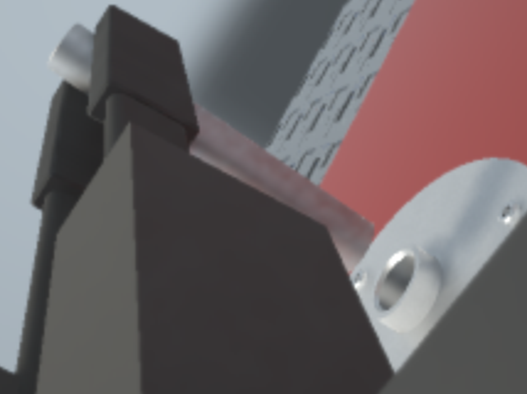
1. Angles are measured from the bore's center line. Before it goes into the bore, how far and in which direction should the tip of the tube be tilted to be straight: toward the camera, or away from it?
2° away from the camera
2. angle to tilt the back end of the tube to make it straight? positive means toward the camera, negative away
+2°
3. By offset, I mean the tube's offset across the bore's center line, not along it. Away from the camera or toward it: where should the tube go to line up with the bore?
Away from it
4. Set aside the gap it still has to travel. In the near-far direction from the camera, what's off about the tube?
It's too near the camera.
